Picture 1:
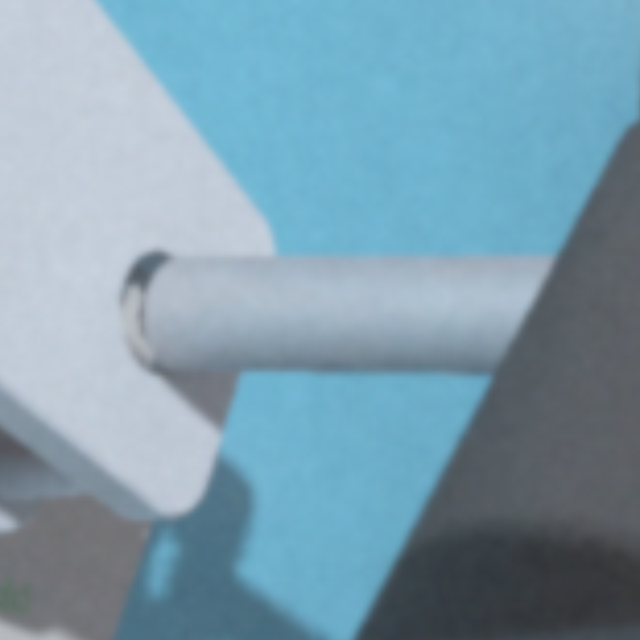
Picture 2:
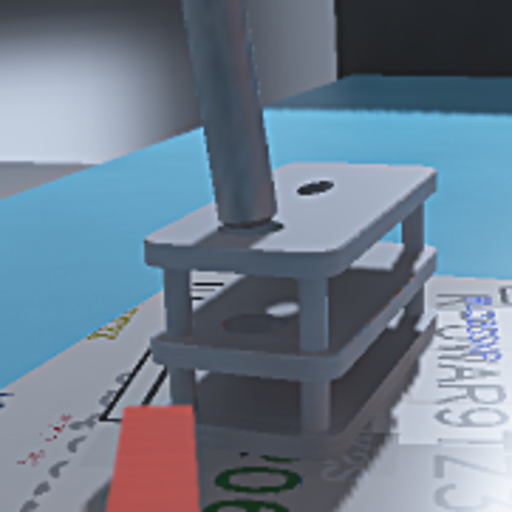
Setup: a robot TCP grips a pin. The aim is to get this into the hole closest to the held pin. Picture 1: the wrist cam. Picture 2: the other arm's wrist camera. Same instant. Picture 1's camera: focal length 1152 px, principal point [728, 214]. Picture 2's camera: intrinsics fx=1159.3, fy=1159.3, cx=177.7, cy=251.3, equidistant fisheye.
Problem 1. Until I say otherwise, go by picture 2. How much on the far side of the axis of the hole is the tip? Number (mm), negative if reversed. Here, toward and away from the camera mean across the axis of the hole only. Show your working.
Picture 2: tip at [249, 223], hole at [250, 227]
Picture 1: tip at [164, 313], hole at [162, 313]
Let g be the gap along the axis, d the offset away from picture 2's camera, and s the offset to the right in picture 2
s ≈ -0.1 mm
In picture 2 it looks 0.7 mm out along the axis: 0.97 g + 0.23 d = 0.7
In picture 1 it looks 0.2 mm out along the axis: 0.82 g - 0.54 d + 0.16 s = 0.2
Solving: g = 0.6 mm, d = 0.5 mm
Answer: 0.5
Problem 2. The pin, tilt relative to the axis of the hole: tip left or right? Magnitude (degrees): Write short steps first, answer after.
Tip at [249, 223]
30 mm back along its center line: [223, 61]
If it were straight, that would be at [242, 59]
The difference has a component of 19.1 px left
At about 5.66 px/mm, that's 19.1 / 5.66 = 3.4 mm
Its tail end leans asin(3.4 / 30) = 7° that way, so its tip points right
Answer: 7° right
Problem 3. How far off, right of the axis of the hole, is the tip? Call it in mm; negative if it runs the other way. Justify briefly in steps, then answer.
Tip at [249, 223], hole at [250, 227]
Gap along the axis ≈ 0.6 mm
Pushed straight in, it lands at [249, 226]
Its miss has a component of 0.8 px left
Scale that way ≈ 5.5 px/mm
Offset = 0.8 / 5.5 = 0.1 mm
Answer: -0.1
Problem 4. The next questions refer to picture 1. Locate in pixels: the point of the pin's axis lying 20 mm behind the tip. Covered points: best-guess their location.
[356, 314]
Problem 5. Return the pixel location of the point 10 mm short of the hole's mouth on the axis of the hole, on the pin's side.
[257, 302]
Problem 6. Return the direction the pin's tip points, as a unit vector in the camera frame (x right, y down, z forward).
[-0.99, 0.01, 0.16]
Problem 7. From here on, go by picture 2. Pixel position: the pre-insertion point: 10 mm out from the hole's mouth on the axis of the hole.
[248, 173]
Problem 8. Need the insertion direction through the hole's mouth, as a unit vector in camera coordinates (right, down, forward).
[0.06, 0.97, 0.25]
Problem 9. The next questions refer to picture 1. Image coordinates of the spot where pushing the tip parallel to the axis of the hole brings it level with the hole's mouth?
[159, 313]
